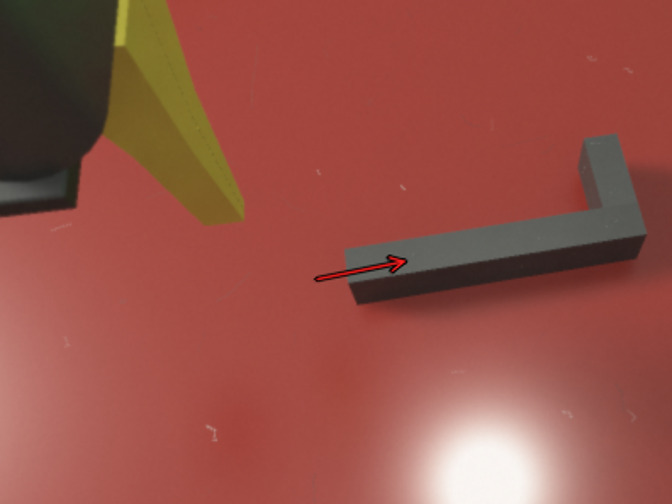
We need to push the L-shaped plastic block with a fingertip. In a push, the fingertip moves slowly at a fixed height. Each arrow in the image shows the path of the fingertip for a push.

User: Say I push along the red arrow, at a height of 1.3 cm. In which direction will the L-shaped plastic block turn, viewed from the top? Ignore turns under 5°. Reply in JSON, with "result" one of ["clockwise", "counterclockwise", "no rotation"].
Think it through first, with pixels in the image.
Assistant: The push goes from (316, 279) to (403, 261).
In the image, it goes mostly right.
The center of mass is at (521, 238).
The push's line passes through the center of mass.
Pushing right, through the center of mass, slides it with almost no turn.
Answer: {"result": "no rotation"}
